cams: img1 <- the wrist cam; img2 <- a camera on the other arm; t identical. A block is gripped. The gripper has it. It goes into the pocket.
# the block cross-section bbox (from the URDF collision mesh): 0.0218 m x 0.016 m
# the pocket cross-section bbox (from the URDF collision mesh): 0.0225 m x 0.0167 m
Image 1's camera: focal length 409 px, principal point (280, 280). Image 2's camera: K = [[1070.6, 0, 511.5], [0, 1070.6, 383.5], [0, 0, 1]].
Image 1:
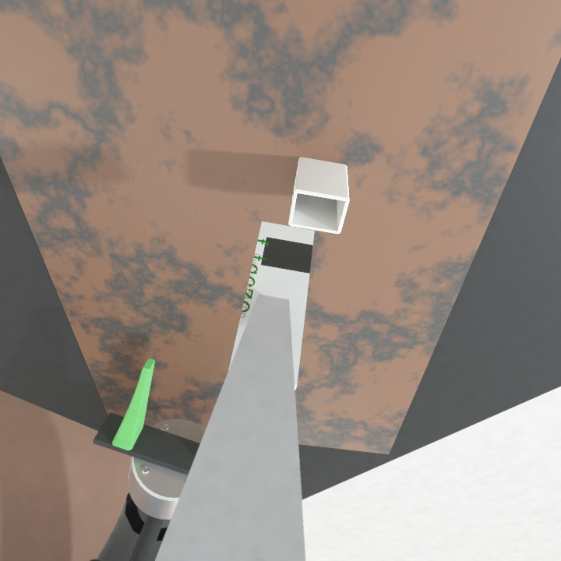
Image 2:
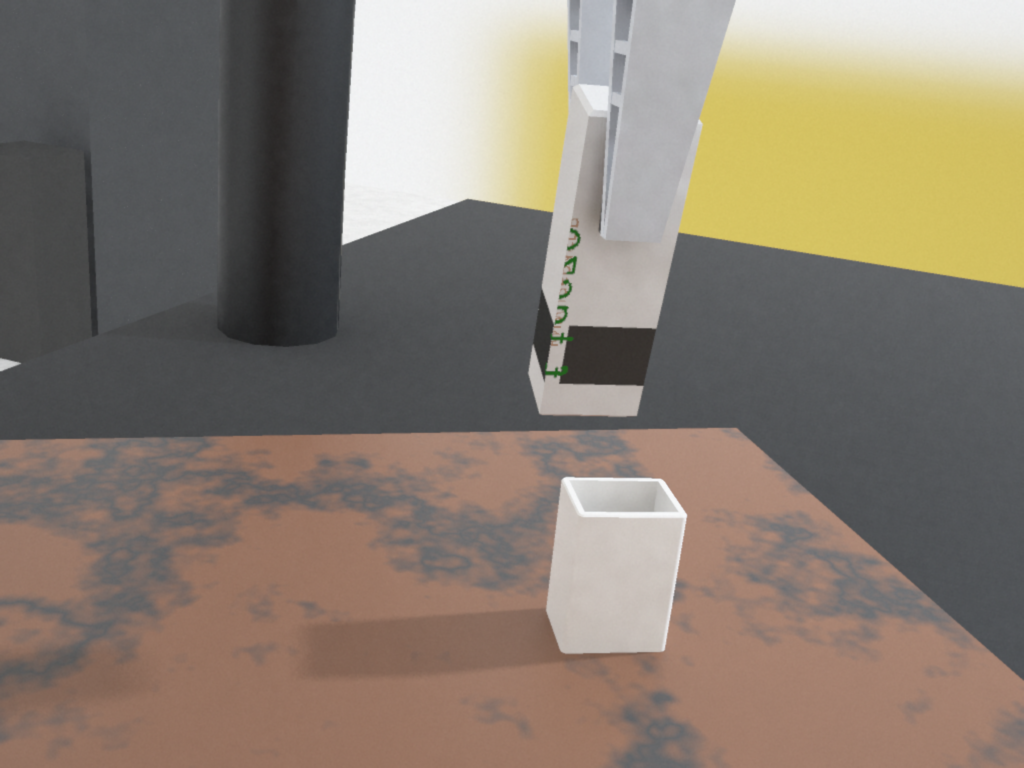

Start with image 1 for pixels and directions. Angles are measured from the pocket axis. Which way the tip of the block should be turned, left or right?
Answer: It should be turned to the left.
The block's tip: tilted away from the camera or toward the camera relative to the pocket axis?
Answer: toward
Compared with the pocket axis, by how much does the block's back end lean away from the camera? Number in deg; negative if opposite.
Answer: 13
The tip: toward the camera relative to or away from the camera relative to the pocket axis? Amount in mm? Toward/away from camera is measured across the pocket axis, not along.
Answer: 1.0 mm toward
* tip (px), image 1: (286, 237)
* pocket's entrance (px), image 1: (318, 212)
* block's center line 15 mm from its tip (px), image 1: (281, 264)
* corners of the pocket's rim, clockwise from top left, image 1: (297, 193), (345, 201), (337, 231), (291, 223)
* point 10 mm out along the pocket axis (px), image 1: (317, 224)
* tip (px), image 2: (580, 397)
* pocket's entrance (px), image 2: (622, 495)
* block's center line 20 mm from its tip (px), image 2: (595, 320)
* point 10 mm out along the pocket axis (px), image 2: (628, 457)
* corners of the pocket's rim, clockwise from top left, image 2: (568, 479), (658, 481), (679, 512), (584, 512)
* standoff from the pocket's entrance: 24.5 mm
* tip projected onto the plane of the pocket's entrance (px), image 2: (568, 495)
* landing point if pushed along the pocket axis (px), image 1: (290, 208)
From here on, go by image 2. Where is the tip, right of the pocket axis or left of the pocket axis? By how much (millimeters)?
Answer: 12.5 mm left
